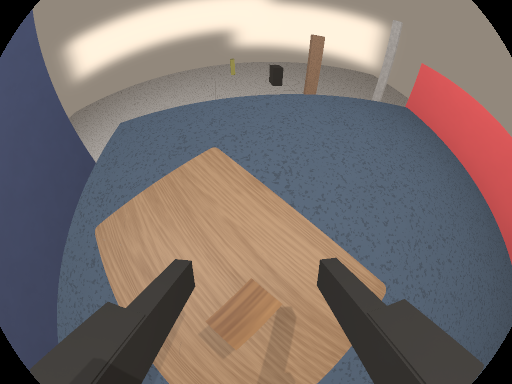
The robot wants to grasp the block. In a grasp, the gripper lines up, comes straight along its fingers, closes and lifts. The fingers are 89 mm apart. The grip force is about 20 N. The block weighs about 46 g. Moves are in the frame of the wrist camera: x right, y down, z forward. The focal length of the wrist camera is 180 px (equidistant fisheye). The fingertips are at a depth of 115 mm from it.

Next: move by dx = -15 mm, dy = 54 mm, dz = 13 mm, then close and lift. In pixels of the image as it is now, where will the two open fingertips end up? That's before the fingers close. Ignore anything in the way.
[189, 316] and [289, 319]

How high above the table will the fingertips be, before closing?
24 mm

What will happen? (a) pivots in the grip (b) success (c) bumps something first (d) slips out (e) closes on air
b

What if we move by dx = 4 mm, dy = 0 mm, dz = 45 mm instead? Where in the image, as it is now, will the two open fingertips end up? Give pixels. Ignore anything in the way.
[212, 253] and [306, 252]

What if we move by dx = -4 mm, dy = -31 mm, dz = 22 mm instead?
[195, 225] and [307, 225]

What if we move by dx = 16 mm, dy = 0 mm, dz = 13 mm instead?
[219, 267] and [331, 263]

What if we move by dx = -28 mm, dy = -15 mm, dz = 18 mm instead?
[168, 244] and [277, 248]

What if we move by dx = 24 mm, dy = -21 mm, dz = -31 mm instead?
[215, 266] and [374, 255]

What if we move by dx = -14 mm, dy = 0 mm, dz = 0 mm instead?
[176, 271] and [298, 273]

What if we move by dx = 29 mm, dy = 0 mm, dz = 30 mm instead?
[238, 260] and [337, 255]

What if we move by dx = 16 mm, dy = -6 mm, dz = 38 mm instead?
[223, 250] and [320, 248]
